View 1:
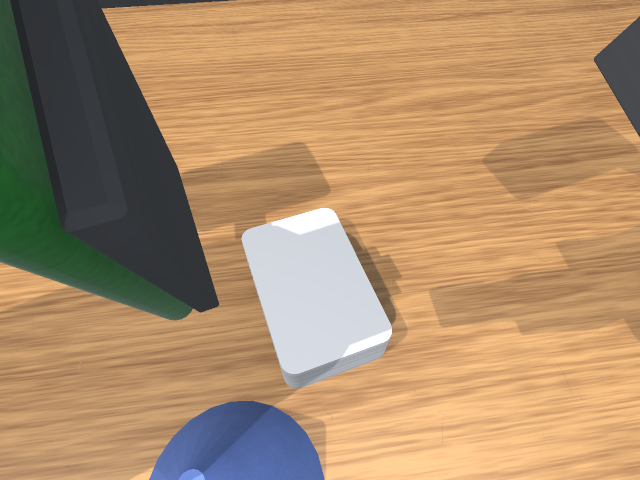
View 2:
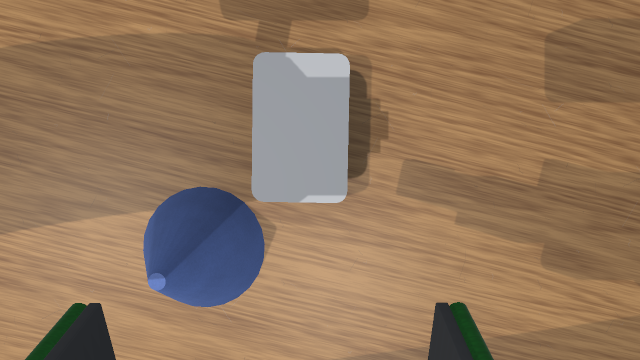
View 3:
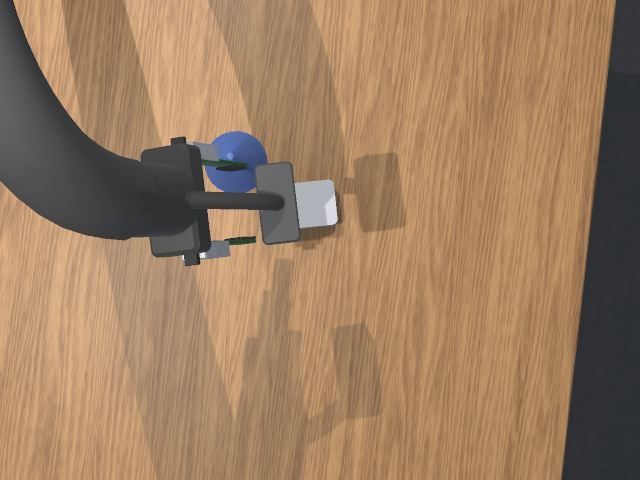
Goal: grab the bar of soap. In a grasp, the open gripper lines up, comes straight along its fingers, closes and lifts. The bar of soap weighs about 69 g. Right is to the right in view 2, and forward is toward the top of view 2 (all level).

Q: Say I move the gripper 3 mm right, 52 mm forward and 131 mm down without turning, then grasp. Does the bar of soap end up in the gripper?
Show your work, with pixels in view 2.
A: Open fingertips: (245, 133) and (367, 133)
Their height above the table: 15 mm
Way in: clear.
The fingers overlap it by 12 mm from their tips.
Width at the pads: 49 mm
Once gripped, the pads press on it head-on.
Weight: about 69 g
Center of mass: (301, 130)
The pads can hold that.
Answer: Yes.

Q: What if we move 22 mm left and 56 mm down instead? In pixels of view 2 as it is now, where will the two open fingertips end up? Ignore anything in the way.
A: (134, 265) and (321, 265)

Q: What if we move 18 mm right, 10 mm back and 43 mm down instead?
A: (243, 306) and (448, 306)
